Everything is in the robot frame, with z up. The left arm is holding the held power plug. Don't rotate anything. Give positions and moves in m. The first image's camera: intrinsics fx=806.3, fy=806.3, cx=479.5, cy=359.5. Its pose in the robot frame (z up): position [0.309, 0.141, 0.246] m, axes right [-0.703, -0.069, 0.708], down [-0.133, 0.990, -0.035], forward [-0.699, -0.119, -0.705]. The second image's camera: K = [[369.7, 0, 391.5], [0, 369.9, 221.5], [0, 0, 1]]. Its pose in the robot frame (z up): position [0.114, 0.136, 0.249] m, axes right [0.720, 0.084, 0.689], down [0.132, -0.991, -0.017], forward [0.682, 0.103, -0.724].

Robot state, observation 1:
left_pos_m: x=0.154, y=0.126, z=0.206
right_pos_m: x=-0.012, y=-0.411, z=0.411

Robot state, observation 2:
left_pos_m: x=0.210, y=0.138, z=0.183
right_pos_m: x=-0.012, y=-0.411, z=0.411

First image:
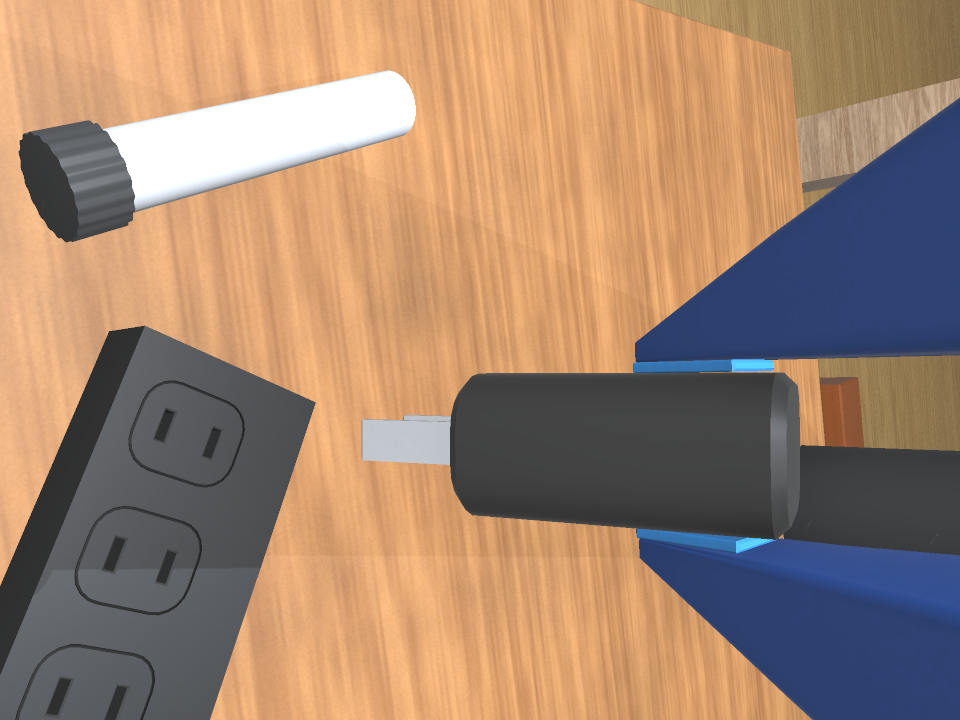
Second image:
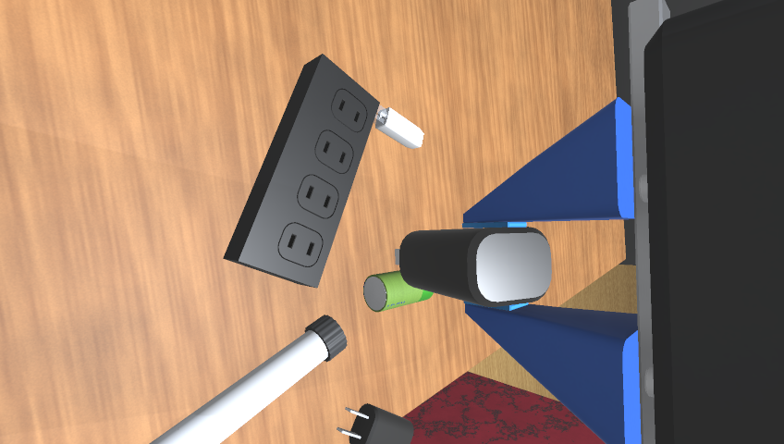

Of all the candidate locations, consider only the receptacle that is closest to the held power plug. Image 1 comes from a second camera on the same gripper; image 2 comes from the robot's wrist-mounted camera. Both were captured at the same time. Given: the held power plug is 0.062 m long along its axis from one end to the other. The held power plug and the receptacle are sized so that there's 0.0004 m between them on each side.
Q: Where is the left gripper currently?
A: x=0.210, y=0.138, z=0.183
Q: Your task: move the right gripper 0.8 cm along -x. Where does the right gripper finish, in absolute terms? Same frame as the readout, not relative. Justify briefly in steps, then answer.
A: Now at x=-0.012, y=-0.411, z=0.411
Move by x=-0.008, y=0.000, z=0.000
x: -0.012 - 0.008 = -0.020
y: -0.411 + 0.000 = -0.411
z: 0.411 + 0.000 = 0.411
So: x=-0.020, y=-0.411, z=0.411
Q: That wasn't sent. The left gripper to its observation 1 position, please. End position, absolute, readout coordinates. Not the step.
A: x=0.154, y=0.126, z=0.206
